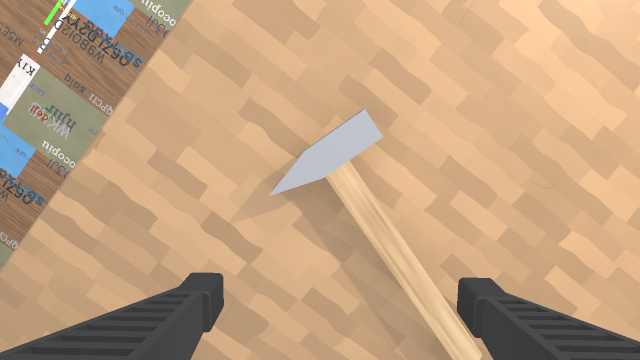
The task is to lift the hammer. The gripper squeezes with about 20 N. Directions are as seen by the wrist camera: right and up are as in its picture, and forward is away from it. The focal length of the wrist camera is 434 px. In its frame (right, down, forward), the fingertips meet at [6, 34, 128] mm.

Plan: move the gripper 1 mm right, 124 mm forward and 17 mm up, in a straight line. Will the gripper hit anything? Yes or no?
No
